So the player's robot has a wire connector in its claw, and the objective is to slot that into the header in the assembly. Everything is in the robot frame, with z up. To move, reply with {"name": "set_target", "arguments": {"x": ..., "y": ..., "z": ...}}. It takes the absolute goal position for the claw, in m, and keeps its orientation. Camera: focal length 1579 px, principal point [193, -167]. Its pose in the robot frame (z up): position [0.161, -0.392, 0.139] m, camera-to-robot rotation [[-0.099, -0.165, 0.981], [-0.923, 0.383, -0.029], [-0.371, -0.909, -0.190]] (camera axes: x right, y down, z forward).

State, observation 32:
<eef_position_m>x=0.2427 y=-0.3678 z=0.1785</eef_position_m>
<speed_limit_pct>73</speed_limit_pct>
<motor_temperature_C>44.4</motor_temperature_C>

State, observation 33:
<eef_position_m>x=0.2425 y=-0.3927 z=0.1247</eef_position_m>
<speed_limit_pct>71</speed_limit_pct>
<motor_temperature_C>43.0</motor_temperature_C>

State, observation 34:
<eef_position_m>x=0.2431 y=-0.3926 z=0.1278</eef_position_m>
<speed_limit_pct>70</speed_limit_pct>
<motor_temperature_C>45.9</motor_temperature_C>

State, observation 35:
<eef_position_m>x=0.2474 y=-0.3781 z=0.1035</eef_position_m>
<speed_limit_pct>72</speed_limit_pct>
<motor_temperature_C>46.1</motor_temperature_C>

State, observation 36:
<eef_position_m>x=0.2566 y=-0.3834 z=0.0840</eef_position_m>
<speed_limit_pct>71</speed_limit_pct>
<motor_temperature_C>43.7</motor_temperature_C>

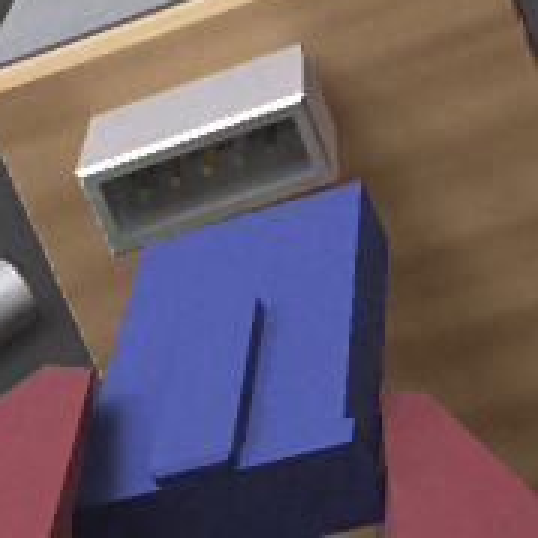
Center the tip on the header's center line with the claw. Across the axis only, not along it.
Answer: {"name": "set_target", "arguments": {"x": 0.2576, "y": -0.3774, "z": 0.0830}}
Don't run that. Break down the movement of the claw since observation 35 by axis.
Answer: x=0.0092 y=-0.0053 z=-0.0195
